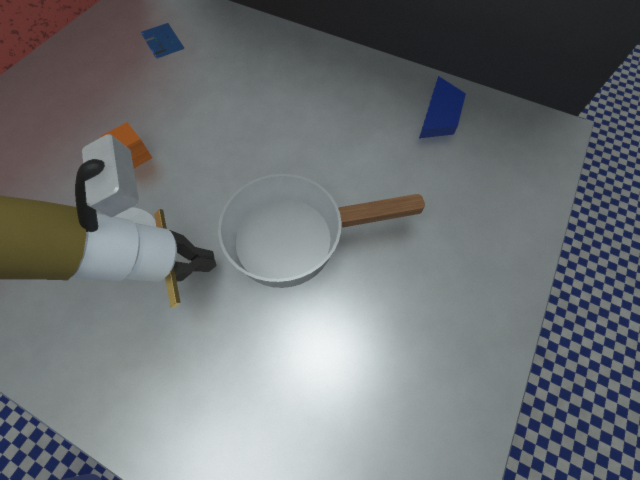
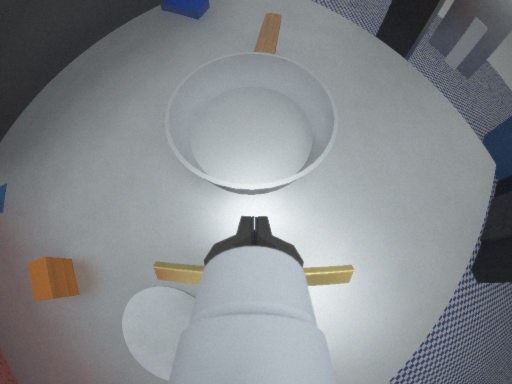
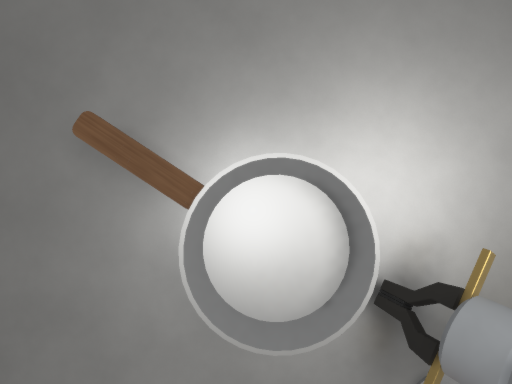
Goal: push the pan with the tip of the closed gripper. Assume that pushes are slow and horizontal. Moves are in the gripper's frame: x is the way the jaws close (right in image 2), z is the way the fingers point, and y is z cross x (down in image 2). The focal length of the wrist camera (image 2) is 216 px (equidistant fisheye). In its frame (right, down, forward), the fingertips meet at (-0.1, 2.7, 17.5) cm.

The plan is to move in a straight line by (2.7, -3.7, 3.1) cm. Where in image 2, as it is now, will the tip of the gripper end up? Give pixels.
(285, 170)

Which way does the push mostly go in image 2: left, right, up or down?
up

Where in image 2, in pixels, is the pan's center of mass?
(252, 117)

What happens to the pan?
It slides, and turns counterclockwise by about 15° (seen from above).

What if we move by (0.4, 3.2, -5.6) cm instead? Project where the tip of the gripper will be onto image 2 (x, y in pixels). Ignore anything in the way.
(258, 304)
